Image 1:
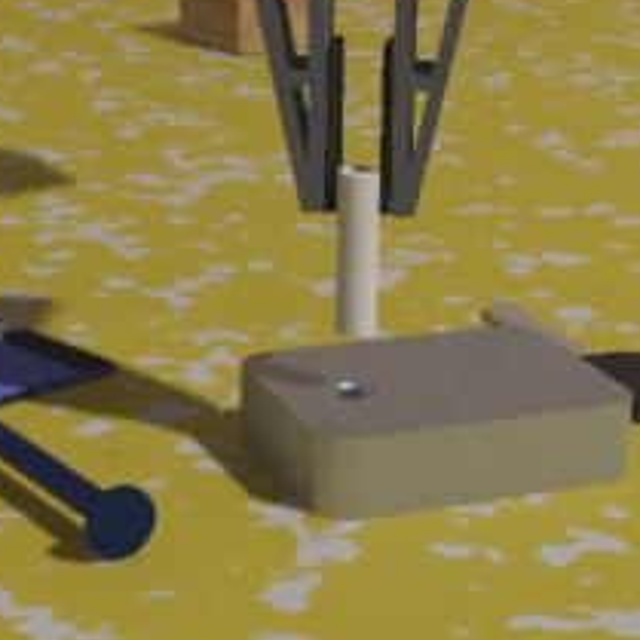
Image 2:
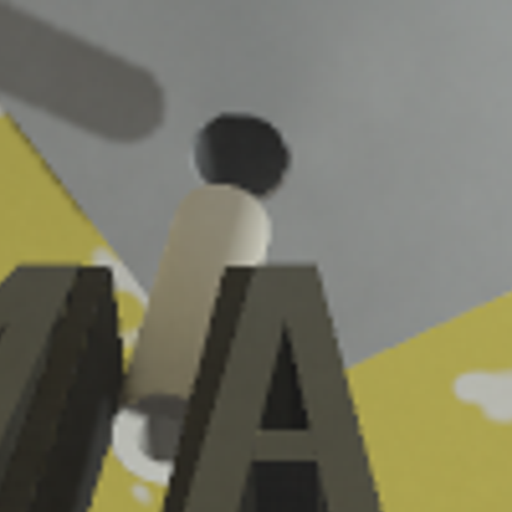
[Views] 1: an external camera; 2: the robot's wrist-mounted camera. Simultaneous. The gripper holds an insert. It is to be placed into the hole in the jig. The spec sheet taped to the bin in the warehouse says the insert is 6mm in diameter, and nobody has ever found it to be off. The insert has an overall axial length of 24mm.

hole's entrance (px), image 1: [354, 392]
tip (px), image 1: [355, 330]
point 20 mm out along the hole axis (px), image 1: [357, 260]
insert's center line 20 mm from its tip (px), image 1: [358, 196]
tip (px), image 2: [221, 226]
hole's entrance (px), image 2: [239, 158]
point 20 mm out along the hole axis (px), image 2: [200, 314]
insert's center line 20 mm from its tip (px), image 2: [174, 401]
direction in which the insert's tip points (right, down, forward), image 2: [0.00, -0.55, 0.83]
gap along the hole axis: 9.4 mm
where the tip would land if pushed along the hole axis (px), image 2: [239, 157]
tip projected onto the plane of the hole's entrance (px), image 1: [354, 391]
